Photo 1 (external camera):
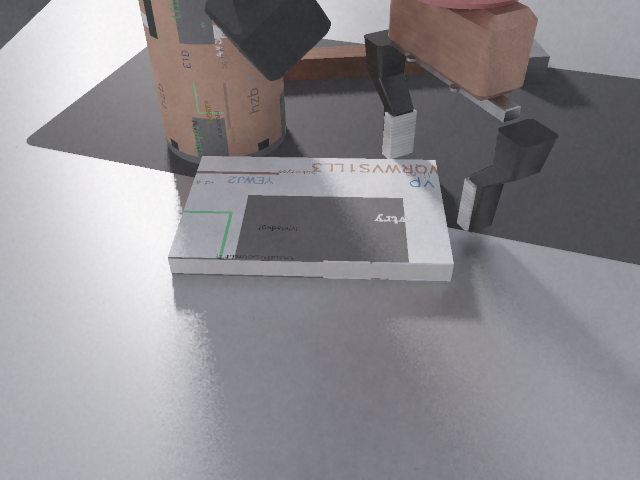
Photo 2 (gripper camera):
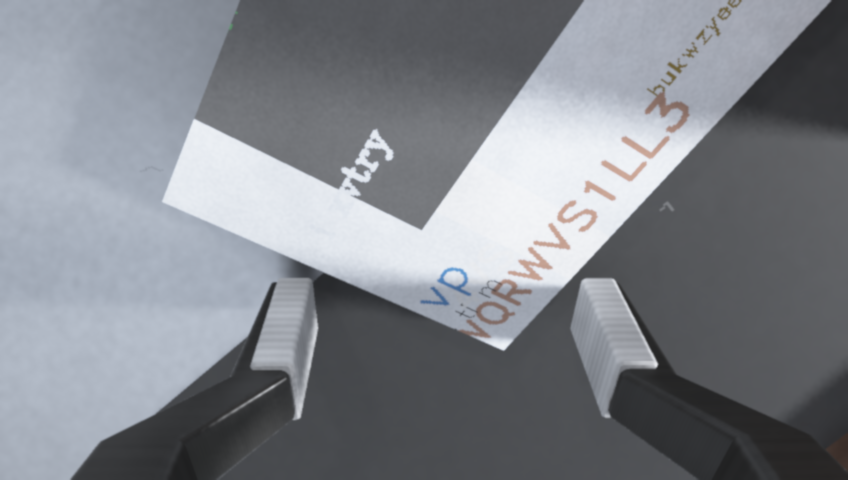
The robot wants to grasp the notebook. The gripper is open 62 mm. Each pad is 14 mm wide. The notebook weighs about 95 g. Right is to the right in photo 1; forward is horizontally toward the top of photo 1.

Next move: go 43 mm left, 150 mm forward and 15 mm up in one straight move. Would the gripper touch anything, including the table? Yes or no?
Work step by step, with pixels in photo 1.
Path of the gripper's tip: [433, 185] to [343, 43]
Height above the table: 7 mm to 22 mm
After 19 mm, a finger hits the notebook at [441, 193].
Answer: Yes
